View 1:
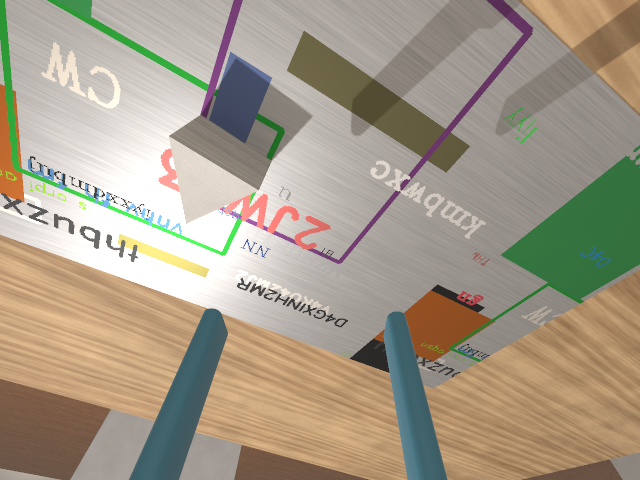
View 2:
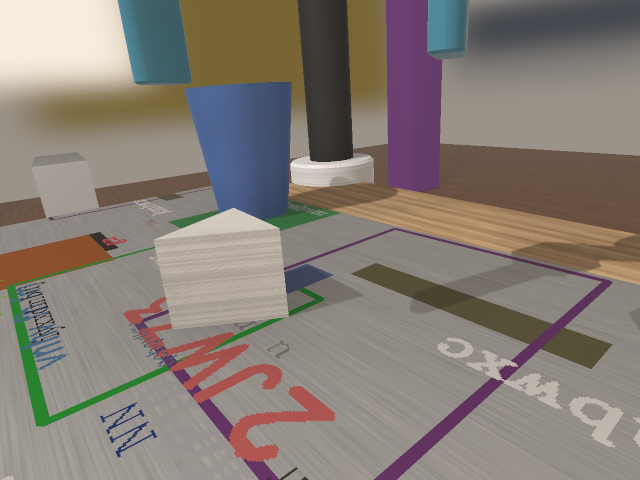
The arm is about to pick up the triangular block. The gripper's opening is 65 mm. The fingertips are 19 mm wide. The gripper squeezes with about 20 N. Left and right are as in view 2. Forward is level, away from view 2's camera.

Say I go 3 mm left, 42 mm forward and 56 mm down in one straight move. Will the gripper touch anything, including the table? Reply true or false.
true
